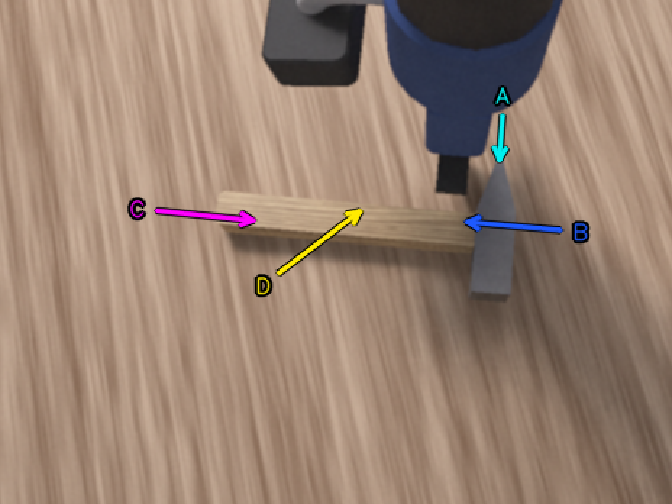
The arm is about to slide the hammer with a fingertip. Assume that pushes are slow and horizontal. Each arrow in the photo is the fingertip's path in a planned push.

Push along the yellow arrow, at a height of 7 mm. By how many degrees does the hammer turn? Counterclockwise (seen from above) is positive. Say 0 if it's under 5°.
-19
